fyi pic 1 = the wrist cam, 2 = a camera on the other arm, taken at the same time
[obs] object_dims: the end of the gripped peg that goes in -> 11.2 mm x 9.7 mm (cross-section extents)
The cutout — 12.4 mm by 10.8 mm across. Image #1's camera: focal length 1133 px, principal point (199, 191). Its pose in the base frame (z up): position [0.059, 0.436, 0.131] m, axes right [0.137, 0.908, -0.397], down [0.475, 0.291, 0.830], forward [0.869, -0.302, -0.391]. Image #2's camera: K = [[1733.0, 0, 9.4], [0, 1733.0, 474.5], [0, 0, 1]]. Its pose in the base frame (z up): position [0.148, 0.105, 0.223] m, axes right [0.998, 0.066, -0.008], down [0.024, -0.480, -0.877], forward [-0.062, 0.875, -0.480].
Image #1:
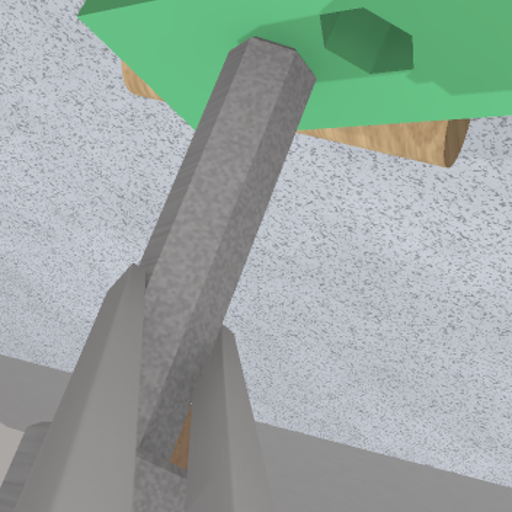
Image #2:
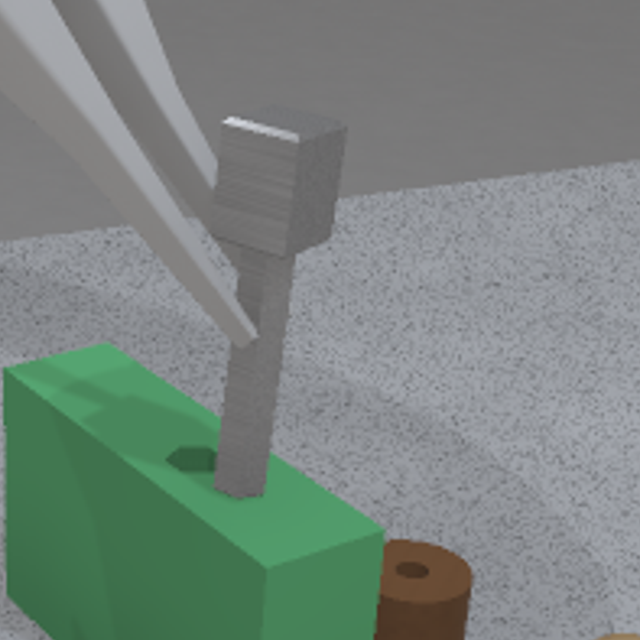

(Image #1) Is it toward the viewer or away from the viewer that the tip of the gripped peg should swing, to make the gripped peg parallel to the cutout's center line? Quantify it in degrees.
3° away

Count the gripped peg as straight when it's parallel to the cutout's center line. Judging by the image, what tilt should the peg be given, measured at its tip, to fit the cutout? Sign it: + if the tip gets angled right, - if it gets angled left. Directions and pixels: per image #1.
3°

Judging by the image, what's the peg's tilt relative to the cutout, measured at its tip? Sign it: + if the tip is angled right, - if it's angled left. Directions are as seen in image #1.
-3°

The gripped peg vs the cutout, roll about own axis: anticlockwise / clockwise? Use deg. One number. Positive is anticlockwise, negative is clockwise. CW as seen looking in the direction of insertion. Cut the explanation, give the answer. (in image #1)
20

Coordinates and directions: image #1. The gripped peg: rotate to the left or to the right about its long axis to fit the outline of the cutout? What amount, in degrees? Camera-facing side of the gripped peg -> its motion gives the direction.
20° right

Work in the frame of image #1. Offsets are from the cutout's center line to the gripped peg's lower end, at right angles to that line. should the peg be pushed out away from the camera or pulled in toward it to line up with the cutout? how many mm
pulled in toward the camera, 11.0 mm
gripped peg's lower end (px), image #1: (274, 59)
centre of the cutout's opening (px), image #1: (366, 42)
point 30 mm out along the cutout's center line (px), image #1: (267, 271)
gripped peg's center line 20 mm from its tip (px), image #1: (216, 203)
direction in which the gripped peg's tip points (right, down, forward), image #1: [0.36, -0.87, 0.35]
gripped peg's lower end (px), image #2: (239, 487)
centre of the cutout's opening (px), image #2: (195, 460)
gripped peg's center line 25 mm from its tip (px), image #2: (254, 368)
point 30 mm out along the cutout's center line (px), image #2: (202, 321)
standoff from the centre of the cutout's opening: 0.5 mm
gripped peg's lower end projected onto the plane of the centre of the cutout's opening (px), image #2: (239, 489)
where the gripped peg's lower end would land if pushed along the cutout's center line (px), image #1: (276, 56)

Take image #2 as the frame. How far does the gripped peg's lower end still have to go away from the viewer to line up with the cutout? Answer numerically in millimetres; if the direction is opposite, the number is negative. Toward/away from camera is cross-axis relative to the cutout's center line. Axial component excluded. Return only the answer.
11.1
